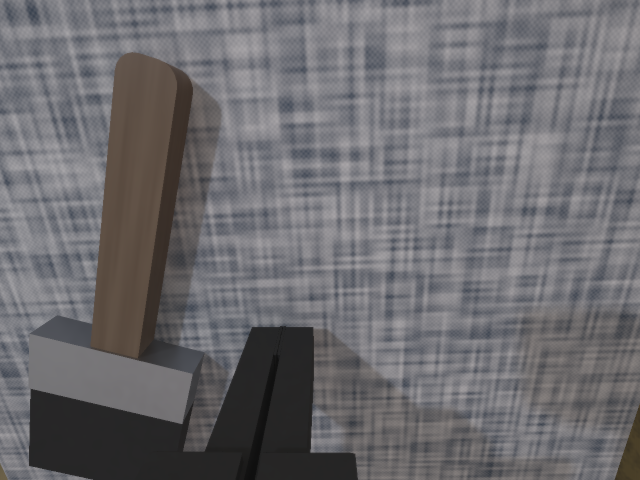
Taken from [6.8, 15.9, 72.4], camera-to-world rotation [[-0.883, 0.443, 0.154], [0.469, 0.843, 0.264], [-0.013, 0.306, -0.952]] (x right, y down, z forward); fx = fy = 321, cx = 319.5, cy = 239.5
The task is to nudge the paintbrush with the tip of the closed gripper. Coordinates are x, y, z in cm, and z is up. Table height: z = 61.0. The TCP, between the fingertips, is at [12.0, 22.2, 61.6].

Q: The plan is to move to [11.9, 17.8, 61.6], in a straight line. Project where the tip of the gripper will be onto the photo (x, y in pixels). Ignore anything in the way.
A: [224, 254]

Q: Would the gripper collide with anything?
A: No

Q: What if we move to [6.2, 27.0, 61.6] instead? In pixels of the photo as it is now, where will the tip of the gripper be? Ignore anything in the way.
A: [464, 382]
